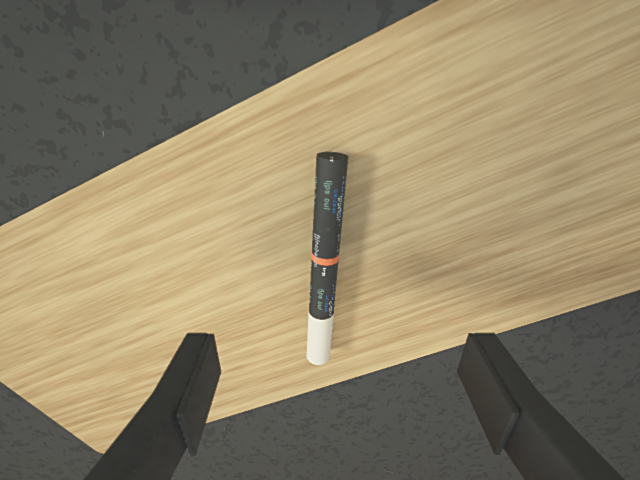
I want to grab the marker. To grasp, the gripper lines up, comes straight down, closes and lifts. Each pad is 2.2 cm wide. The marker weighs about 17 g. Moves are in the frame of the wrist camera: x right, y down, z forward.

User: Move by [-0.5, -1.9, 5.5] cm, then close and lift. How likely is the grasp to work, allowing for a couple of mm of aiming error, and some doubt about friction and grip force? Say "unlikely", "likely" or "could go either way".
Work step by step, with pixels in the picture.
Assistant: Open fingertips: [238, 285] and [411, 285]
Their height above the table: 1.8 cm
Way in: clear.
Between the pads: nothing. They close 0.2 cm short of it.
Answer: unlikely
